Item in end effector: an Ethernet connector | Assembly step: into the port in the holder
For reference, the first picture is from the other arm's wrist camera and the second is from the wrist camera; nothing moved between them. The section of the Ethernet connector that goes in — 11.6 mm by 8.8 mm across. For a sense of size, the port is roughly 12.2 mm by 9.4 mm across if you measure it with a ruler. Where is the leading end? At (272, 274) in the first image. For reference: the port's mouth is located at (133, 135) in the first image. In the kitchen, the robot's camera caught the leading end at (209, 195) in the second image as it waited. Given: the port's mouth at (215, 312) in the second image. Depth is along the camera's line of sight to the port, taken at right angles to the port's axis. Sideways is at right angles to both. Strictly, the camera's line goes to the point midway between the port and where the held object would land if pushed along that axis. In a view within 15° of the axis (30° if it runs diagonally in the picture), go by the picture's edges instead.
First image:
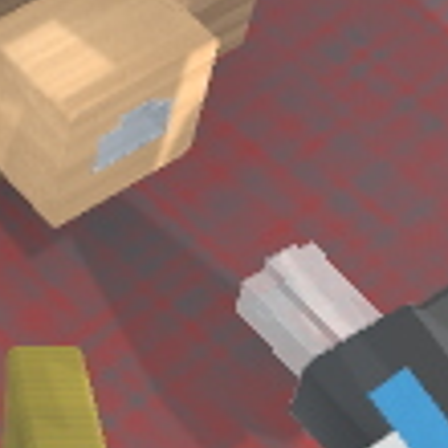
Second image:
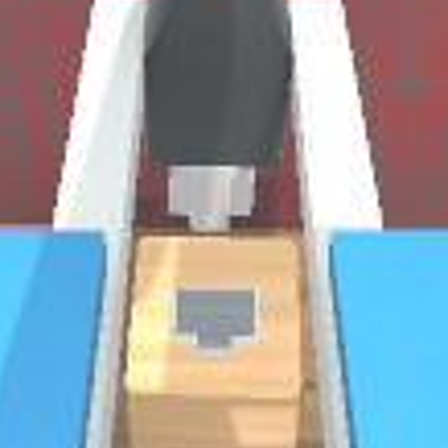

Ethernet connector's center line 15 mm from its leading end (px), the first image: (347, 355)
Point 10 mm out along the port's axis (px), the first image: (180, 182)
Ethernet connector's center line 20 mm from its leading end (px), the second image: (214, 104)
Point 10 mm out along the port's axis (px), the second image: (215, 275)
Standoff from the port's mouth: 28.1 mm
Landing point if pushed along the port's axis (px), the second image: (210, 304)
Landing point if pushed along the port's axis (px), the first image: (136, 137)
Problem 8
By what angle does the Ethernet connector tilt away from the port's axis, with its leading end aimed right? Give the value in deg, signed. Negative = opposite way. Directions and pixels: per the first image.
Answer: 2
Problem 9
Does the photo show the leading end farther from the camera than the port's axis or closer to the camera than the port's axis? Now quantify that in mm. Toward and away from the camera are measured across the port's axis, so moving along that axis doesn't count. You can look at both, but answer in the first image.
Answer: 1.5 mm farther
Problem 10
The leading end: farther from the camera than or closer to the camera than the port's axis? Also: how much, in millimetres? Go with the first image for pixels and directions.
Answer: 1.5 mm farther
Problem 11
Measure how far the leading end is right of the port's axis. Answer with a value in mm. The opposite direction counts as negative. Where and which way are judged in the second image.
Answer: -0.8
